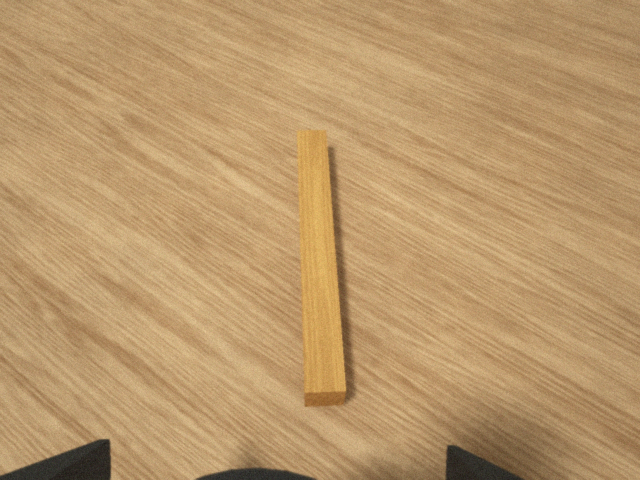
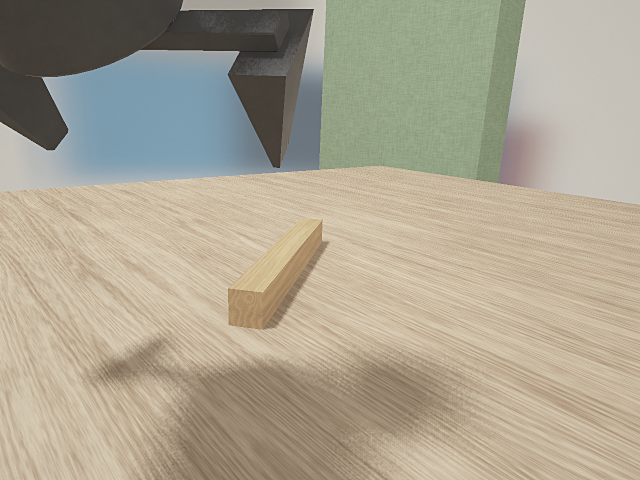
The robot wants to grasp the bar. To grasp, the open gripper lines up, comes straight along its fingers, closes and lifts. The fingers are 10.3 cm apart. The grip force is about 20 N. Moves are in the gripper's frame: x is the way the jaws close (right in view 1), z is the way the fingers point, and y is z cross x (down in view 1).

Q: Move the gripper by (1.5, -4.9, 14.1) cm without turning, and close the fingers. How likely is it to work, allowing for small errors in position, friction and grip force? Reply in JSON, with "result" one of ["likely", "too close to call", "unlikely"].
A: {"result": "too close to call"}

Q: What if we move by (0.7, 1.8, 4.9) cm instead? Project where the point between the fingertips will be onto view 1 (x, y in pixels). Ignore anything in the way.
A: (303, 441)

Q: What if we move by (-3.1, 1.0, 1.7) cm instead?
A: (191, 463)

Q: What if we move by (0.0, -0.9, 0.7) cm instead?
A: (280, 423)
